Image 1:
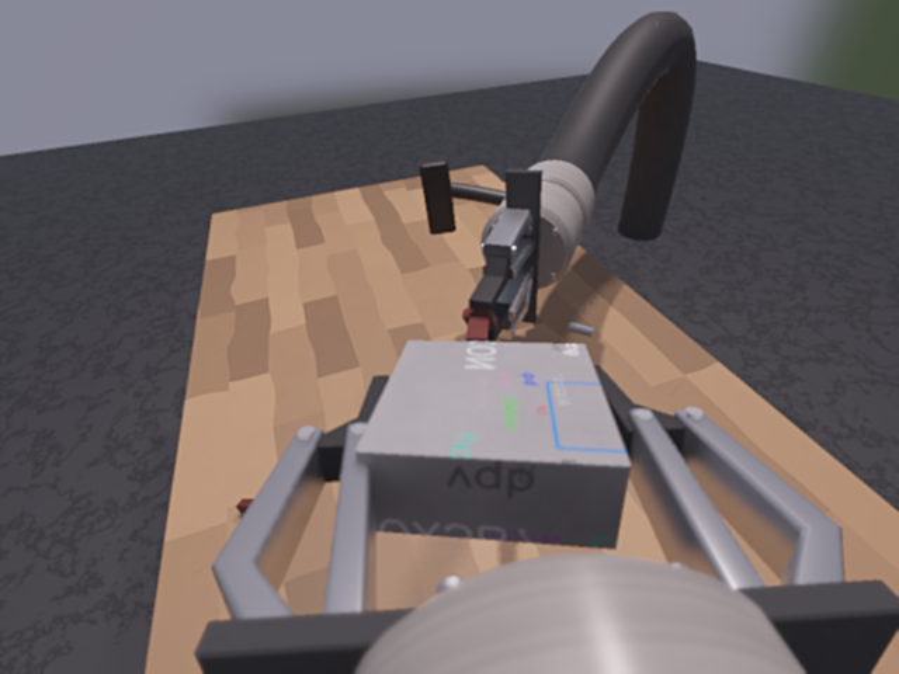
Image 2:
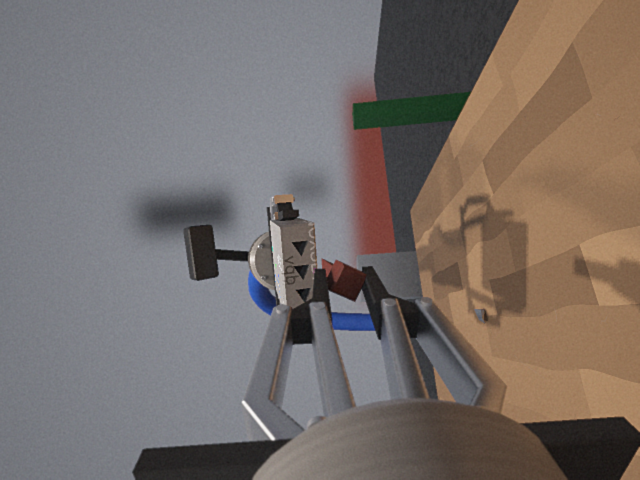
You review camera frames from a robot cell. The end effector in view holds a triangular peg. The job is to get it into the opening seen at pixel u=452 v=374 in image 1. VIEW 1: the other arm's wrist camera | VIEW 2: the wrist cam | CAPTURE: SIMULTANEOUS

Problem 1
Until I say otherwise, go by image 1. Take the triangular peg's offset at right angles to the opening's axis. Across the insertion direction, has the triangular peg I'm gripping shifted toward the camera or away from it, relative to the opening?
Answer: It has shifted away from the camera.
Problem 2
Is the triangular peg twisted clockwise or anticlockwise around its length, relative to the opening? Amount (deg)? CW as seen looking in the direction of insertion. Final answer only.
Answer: clockwise, 30.4 deg
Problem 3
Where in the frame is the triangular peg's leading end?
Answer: (476, 344)
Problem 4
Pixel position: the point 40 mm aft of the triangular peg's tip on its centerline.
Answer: (480, 315)
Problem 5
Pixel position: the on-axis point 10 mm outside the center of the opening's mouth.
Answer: (455, 363)
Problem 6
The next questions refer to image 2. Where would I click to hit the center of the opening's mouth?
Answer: (300, 246)
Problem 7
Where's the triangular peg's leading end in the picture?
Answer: (326, 266)
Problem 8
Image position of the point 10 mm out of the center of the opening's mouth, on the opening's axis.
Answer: (303, 248)
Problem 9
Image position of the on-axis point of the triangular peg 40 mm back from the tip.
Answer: (348, 282)
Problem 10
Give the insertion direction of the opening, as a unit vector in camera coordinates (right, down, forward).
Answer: [-0.24, -0.12, 0.96]
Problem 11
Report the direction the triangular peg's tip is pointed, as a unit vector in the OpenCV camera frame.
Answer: [-0.24, -0.12, 0.96]
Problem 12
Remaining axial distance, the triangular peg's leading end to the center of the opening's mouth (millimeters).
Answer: 45.3 mm
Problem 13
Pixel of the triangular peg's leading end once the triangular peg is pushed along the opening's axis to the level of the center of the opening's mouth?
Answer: (311, 254)
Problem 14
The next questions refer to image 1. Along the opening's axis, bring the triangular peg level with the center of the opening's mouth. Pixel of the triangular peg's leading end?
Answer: (469, 391)
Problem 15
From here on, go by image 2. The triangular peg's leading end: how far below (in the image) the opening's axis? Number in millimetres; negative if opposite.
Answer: 6.1
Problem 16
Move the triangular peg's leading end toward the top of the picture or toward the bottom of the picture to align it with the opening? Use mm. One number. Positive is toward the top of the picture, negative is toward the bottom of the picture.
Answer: 6.1
